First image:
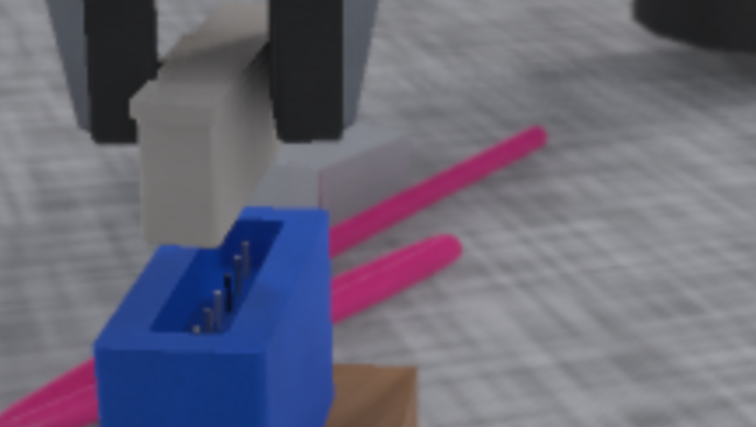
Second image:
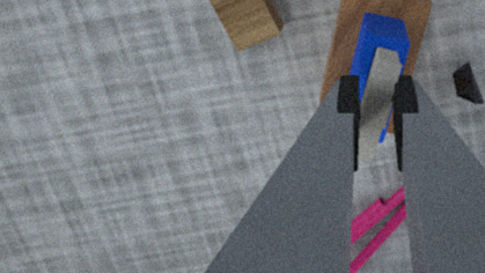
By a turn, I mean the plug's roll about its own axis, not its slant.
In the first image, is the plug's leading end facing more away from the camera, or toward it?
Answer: away
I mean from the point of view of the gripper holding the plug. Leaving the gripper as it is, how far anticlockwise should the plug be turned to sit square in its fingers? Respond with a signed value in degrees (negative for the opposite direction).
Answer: 16
